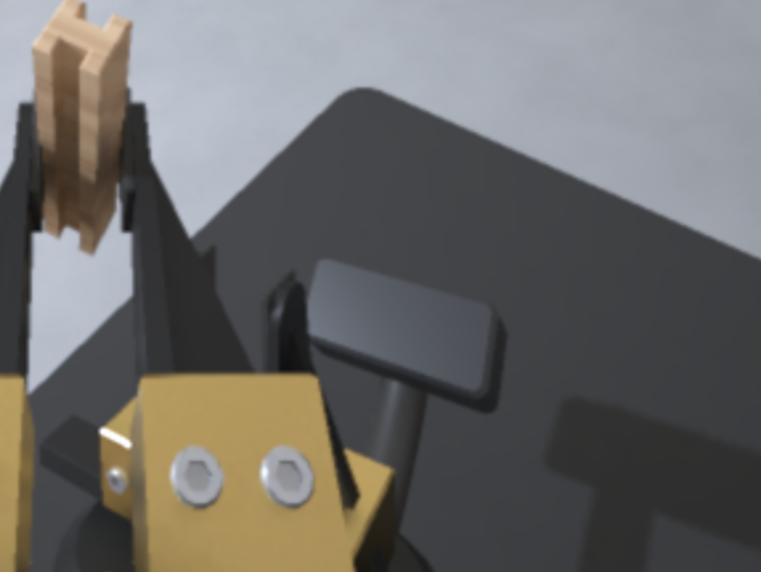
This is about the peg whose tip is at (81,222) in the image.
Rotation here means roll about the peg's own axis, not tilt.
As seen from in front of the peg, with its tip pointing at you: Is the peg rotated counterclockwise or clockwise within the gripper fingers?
counterclockwise
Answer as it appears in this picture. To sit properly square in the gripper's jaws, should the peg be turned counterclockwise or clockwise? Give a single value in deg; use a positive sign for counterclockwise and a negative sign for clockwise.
+27
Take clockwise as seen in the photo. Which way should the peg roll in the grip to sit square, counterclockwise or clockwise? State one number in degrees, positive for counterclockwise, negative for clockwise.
+27
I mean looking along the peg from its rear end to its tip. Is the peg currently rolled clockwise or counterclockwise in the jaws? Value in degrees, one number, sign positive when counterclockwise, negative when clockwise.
-27
